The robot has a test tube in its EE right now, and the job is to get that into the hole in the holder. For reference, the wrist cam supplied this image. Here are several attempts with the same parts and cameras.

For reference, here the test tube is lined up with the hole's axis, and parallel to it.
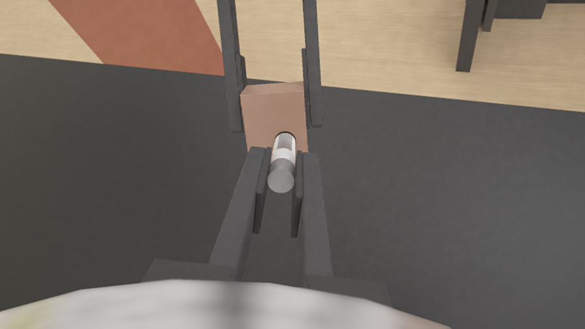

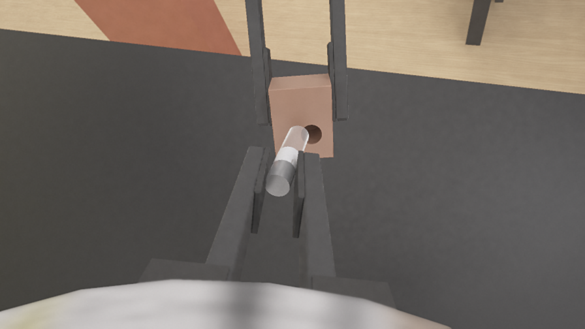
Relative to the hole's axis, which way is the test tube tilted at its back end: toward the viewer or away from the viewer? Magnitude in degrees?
4° away

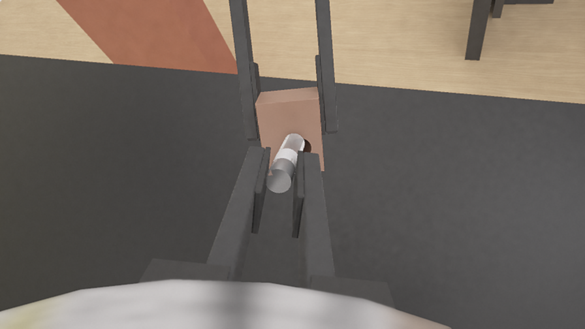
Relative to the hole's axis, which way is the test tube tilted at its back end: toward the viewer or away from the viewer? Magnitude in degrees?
1° toward

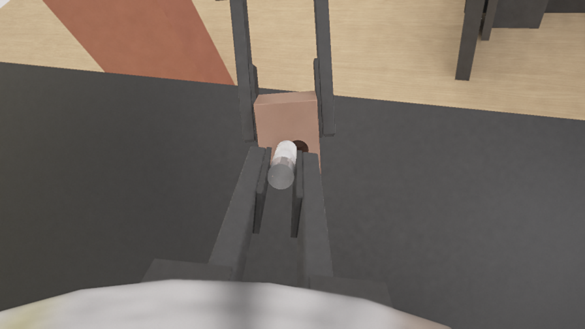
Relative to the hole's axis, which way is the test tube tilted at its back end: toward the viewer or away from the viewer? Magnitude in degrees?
6° toward

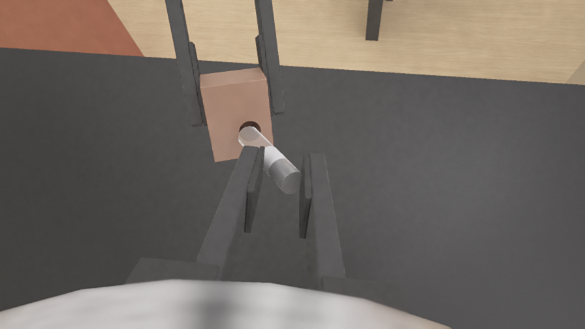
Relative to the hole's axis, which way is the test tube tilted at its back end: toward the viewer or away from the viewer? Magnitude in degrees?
9° away

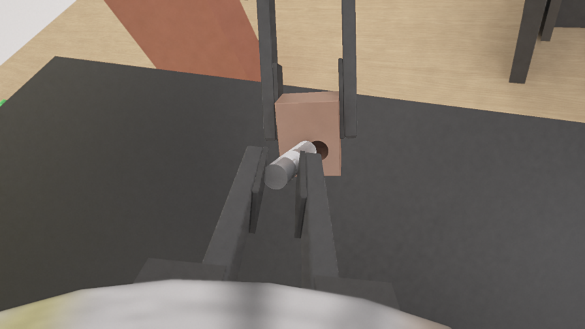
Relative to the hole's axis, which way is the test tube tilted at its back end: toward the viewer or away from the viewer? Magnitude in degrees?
3° toward

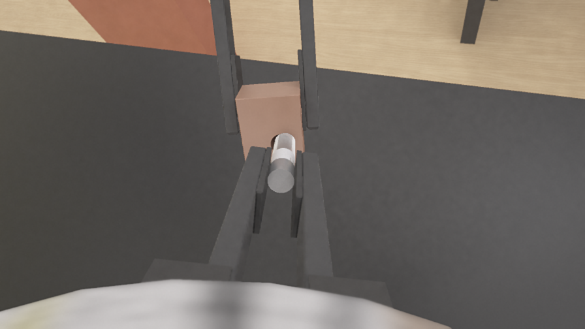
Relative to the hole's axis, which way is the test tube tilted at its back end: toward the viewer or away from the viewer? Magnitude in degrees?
5° toward

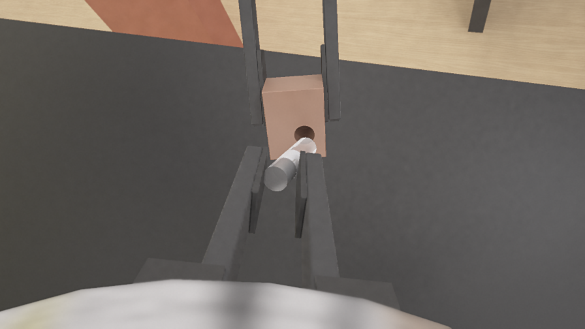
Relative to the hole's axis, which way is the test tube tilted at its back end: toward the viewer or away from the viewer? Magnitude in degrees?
10° toward
